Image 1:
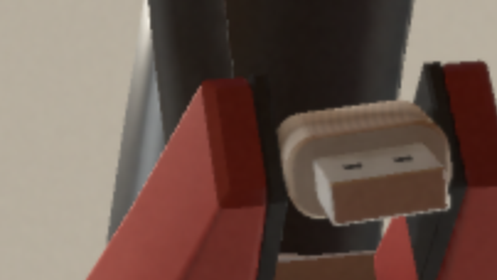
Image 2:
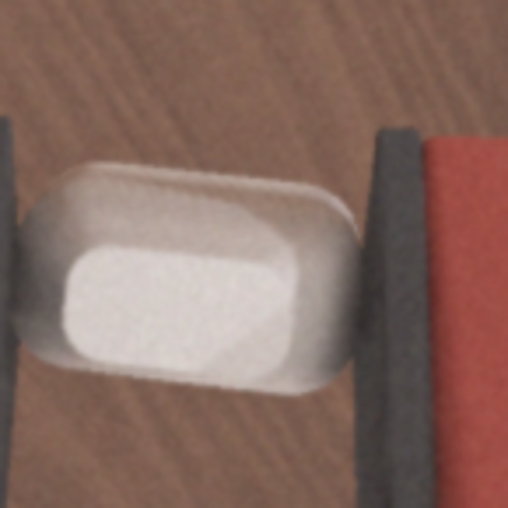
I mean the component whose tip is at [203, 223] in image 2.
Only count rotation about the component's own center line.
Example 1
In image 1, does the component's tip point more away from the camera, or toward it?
Toward
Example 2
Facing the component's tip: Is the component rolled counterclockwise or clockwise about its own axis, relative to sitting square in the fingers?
Counterclockwise
